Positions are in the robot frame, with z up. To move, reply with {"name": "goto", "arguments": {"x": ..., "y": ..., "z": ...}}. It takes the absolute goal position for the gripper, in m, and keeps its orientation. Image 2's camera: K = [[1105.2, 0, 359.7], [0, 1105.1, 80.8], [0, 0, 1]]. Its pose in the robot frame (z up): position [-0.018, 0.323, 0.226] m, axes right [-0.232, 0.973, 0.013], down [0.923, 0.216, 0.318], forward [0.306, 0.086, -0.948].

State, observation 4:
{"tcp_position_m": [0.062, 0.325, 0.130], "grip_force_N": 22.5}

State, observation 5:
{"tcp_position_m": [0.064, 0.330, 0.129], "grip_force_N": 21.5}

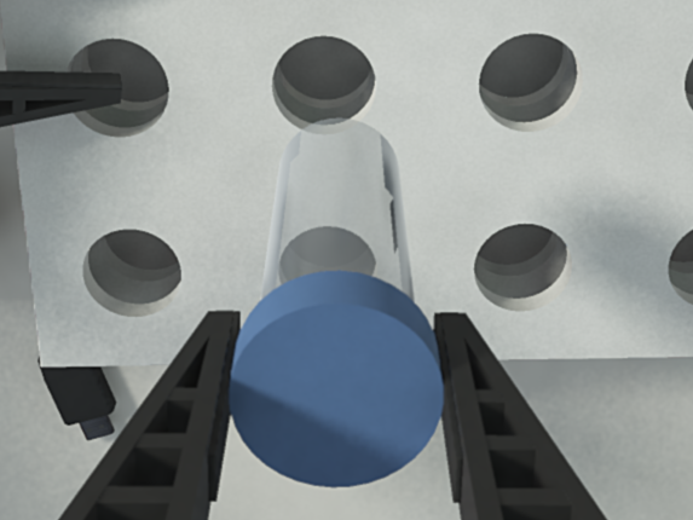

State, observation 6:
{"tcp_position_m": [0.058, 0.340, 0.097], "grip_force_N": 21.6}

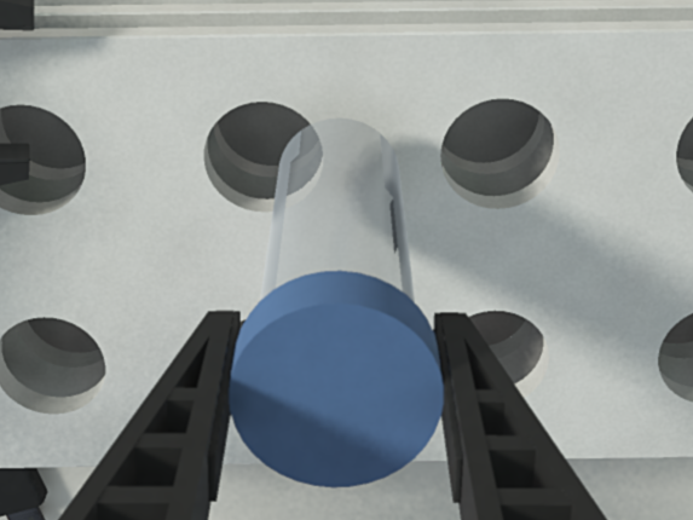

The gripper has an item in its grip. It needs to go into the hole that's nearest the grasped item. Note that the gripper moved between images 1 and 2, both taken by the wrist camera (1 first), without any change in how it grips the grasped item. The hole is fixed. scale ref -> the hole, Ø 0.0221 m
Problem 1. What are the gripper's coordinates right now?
[0.058, 0.340, 0.097]
